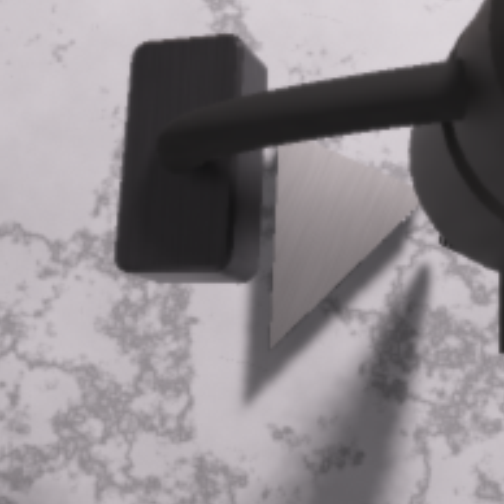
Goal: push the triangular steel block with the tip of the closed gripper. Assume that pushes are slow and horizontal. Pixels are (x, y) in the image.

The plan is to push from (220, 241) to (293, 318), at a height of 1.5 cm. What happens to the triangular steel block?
It slides, and turns counterclockwise by about 15° (seen from above).
